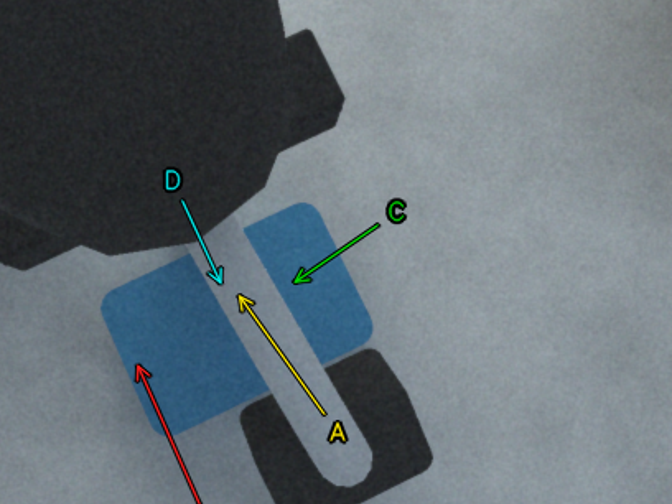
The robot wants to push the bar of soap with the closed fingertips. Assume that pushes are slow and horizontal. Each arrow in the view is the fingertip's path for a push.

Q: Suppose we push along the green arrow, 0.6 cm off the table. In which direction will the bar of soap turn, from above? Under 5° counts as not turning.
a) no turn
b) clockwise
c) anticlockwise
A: a
